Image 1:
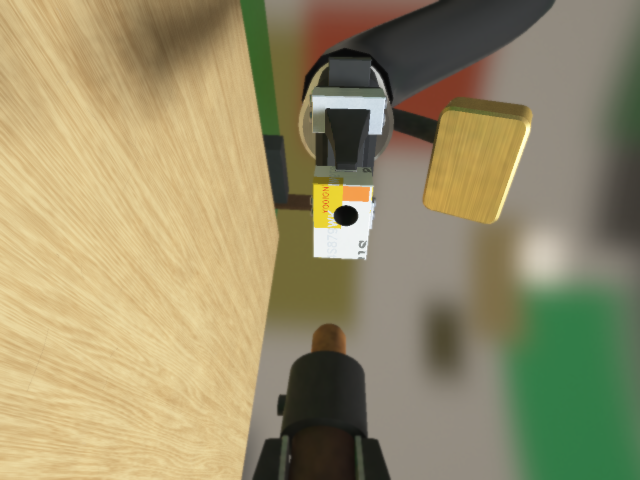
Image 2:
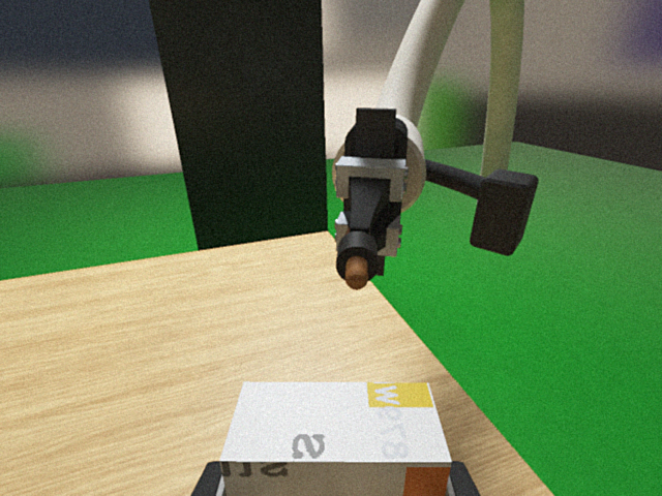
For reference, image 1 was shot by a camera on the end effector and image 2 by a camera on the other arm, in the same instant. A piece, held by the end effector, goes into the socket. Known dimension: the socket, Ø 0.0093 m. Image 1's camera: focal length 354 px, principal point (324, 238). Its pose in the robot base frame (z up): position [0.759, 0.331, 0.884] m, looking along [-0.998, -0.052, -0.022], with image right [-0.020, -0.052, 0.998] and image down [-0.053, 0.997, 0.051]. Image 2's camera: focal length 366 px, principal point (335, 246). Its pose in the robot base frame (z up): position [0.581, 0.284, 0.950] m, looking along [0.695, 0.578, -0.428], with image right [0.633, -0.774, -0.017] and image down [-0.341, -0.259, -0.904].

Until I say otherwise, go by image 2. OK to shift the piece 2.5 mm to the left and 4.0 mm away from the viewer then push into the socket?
Not yet. That move goes the wrong way. Tilt the piece's tail end 3.5° to the left, pivoting on its tip. Shift the piece 2.5 mm to the left and 4.0 mm toward the viewer. Then slide it straight in.
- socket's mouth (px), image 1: (345, 215)
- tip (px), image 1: (329, 332)
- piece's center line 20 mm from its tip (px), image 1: (325, 408)
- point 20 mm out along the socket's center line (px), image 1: (345, 247)
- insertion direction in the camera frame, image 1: [0.06, -0.59, 0.81]
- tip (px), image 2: (356, 282)
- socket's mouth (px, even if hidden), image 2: (356, 416)
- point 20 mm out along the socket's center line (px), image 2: (352, 348)
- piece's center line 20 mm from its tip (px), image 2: (357, 256)
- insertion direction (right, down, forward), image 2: [0.00, 0.42, -0.91]
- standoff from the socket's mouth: 59.0 mm
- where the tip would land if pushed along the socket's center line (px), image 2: (369, 429)
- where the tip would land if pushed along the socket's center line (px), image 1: (336, 209)
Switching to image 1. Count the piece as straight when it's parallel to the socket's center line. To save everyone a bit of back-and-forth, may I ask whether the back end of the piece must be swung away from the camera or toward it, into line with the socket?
Away
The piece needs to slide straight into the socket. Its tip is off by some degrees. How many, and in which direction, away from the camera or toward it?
3.5 degrees, away from the camera.
